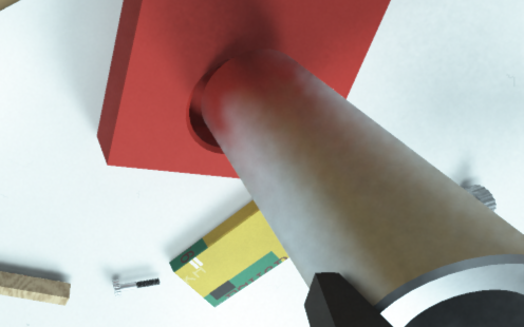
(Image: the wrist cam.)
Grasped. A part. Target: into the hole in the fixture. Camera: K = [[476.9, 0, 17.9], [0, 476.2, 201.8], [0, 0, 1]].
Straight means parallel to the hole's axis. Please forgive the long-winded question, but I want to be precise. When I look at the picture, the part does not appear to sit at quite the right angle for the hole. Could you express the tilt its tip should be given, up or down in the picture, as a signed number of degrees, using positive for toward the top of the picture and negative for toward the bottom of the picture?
-5°

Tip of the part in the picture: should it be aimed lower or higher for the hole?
lower

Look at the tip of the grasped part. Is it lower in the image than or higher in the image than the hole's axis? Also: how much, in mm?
6.0 mm higher
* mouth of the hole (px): [237, 107]
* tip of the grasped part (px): [251, 97]
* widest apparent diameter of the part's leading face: 109 px
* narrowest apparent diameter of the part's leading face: 83 px
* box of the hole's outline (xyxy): [191, 60, 285, 149]
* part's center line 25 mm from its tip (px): [279, 129]
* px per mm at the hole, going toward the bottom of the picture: 2.7
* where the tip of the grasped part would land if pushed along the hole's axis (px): [242, 91]
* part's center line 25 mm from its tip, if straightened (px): [285, 121]
